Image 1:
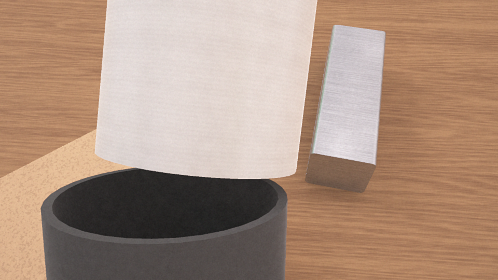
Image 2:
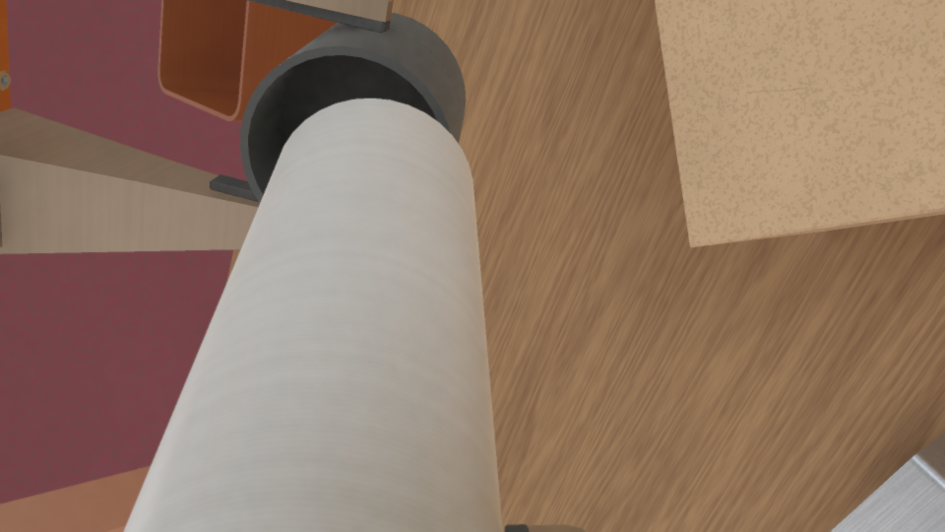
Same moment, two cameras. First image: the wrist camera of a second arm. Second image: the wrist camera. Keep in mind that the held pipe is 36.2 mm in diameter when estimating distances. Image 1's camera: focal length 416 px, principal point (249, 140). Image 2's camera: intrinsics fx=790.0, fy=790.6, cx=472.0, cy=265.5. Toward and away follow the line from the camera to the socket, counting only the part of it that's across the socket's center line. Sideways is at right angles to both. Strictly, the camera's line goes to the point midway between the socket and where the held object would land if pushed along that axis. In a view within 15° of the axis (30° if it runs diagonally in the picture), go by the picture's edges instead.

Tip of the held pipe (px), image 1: (198, 158)
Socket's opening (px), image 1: (170, 193)
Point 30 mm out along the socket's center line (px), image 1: (166, 10)
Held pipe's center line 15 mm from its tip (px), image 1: (206, 77)
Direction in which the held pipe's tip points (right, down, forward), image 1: [-0.11, 0.99, 0.08]
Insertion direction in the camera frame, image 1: [-0.02, 0.98, 0.19]
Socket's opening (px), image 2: (346, 155)
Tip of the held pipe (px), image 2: (375, 193)
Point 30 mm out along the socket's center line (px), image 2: (309, 214)
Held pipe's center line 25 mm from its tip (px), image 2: (364, 265)
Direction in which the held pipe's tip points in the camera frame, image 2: [-0.04, -0.53, 0.85]
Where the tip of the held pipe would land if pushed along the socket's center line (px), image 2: (378, 185)
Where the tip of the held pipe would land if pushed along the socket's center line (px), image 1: (198, 182)
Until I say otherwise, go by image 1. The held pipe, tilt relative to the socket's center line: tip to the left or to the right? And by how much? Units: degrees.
6° left
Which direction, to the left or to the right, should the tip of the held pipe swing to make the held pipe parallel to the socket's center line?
Right
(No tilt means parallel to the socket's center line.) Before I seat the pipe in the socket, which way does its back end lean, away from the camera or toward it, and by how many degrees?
Away from the camera, by 5 degrees.
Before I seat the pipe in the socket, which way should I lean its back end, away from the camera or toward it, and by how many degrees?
Toward the camera, by 5 degrees.
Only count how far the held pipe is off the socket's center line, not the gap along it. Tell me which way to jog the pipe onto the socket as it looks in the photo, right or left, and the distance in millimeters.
Left, 5.0 millimeters
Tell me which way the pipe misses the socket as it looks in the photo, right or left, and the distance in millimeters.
Right, 5.0 millimeters
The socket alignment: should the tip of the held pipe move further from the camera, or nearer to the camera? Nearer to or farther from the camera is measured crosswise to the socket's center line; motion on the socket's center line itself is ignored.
Nearer
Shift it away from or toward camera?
Toward
